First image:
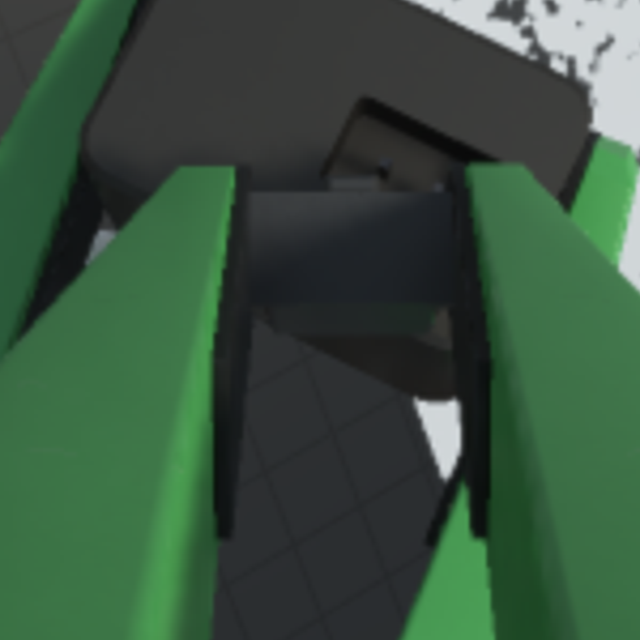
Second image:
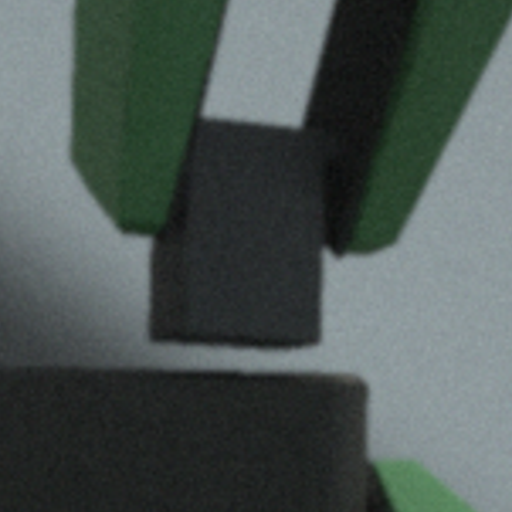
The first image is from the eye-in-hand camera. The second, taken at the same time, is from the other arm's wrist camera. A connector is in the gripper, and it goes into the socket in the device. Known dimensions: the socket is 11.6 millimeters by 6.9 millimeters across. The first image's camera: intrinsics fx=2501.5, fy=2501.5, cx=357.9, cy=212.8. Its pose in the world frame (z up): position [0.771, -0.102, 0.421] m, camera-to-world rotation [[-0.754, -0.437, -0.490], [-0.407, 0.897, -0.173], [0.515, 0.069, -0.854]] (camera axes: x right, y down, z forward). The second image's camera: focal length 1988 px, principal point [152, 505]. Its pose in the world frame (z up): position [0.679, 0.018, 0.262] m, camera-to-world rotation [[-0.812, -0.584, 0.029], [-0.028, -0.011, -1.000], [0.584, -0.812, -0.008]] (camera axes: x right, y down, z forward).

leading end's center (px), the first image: [351, 286]
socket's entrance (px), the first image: [412, 170]
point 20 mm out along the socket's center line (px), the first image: [419, 105]
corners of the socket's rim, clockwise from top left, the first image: [360, 92], [507, 164], [464, 250], [316, 177]
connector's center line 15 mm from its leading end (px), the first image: [351, 249]
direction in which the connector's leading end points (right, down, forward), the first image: [0.00, 0.19, 0.98]
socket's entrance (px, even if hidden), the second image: [237, 380]
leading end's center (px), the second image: [234, 344]
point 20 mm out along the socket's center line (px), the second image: [244, 123]
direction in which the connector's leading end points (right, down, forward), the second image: [-0.03, 1.00, -0.01]
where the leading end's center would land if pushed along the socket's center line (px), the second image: [233, 370]
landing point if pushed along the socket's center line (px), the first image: [351, 291]
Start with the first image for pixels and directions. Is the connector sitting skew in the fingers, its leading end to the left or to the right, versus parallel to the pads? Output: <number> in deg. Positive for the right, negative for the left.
0.0
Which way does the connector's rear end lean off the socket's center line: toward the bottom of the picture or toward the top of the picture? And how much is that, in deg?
0.0°
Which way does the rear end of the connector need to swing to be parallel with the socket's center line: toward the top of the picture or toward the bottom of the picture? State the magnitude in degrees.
0.0°
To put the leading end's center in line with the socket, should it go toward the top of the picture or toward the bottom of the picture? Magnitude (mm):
up, 9 mm
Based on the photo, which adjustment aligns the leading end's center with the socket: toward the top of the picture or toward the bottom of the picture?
up
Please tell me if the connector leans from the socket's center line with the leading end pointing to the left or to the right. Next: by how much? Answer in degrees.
0.0°
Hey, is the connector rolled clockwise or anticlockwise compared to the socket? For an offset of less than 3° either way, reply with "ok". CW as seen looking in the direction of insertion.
anticlockwise
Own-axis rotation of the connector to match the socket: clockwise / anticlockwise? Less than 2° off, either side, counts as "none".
clockwise
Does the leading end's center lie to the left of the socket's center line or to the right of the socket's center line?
left
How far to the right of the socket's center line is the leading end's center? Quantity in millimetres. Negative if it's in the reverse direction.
-4
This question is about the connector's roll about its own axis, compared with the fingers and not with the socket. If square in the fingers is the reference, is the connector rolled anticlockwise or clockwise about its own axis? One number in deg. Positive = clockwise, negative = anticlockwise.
0.0
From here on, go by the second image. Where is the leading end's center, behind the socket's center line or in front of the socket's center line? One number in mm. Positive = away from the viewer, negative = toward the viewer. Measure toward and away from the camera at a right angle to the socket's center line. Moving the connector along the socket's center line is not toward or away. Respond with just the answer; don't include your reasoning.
-10
